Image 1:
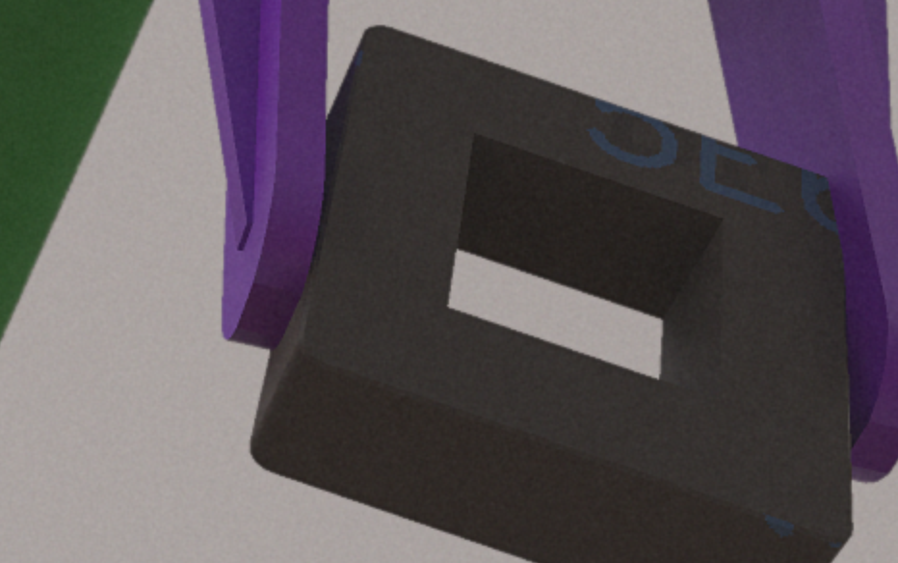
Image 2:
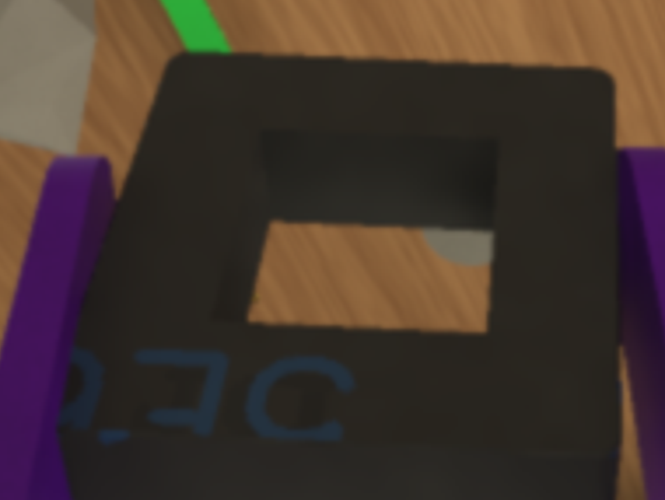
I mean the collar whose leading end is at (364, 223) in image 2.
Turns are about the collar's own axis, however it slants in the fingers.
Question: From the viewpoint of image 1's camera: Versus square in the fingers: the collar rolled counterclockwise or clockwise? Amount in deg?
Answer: Clockwise, 7°
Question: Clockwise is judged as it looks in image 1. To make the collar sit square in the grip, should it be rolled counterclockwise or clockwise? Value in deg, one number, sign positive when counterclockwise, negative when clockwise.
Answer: +7
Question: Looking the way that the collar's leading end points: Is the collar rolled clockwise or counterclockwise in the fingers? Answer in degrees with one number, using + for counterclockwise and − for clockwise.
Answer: +7
